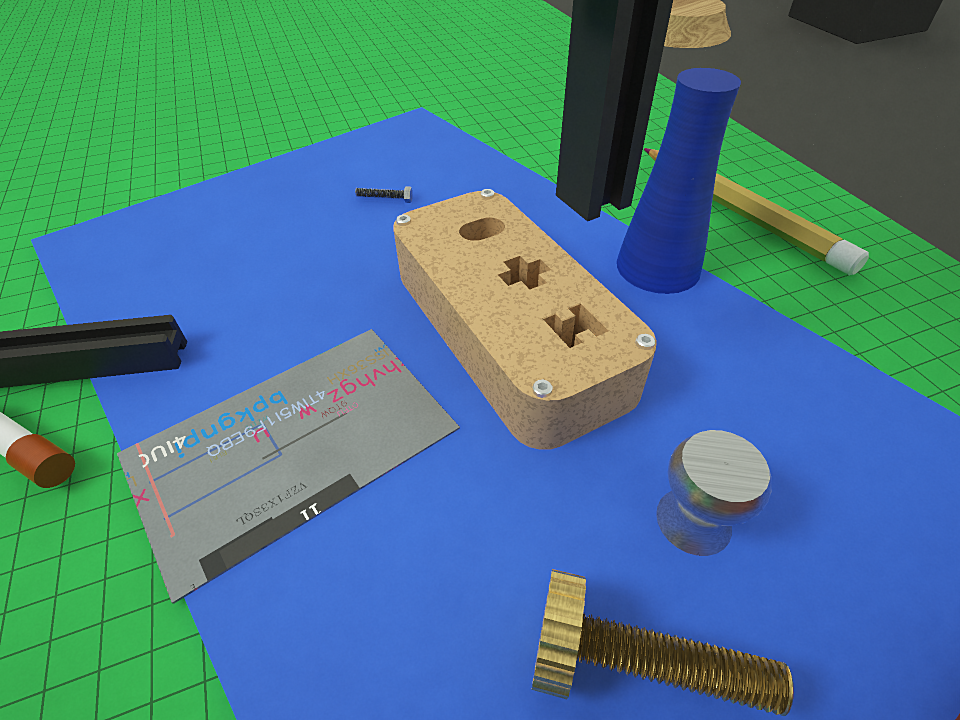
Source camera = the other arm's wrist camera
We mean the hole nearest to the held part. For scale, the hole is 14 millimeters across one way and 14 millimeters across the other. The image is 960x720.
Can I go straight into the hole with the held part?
Yes. It's lined up and straight, so guide it straight in.
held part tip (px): (592, 203)
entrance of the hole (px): (575, 324)
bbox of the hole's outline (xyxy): [545, 304, 605, 345]
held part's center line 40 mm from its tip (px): (619, 20)
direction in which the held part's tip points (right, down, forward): [0.02, 0.68, 0.73]
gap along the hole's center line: 41.1 mm
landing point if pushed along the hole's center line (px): (574, 324)
